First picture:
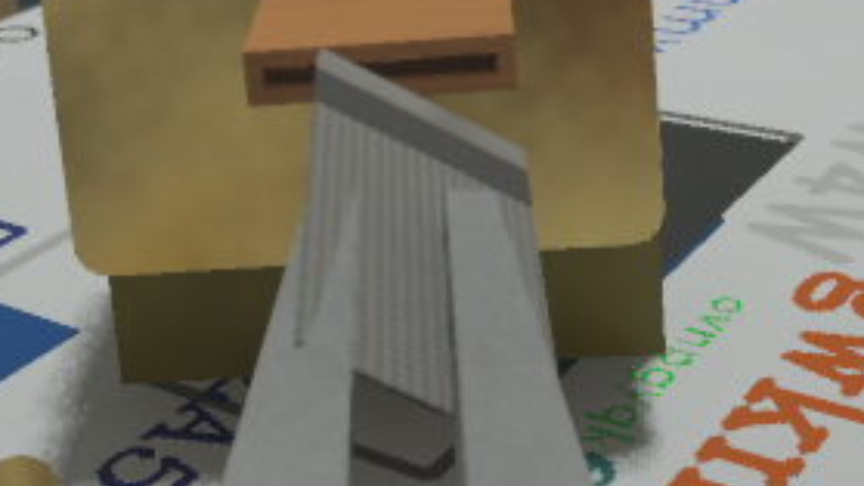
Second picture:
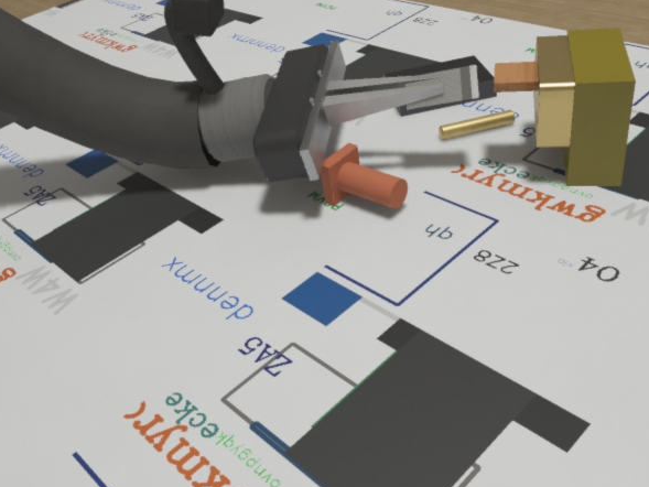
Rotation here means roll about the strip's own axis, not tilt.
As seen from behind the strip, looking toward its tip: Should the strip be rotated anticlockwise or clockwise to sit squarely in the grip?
anticlockwise
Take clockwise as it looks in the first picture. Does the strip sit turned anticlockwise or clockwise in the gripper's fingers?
clockwise
